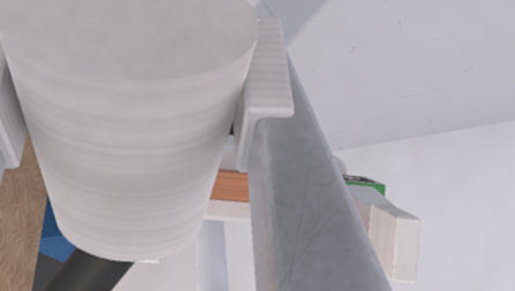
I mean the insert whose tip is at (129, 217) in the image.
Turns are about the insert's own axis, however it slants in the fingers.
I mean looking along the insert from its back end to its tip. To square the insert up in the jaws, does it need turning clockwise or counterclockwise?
Counterclockwise

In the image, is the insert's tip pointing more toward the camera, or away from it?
Away

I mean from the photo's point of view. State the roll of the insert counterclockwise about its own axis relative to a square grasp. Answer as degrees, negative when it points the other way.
-1.9

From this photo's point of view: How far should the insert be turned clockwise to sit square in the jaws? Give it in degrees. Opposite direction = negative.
-1.9
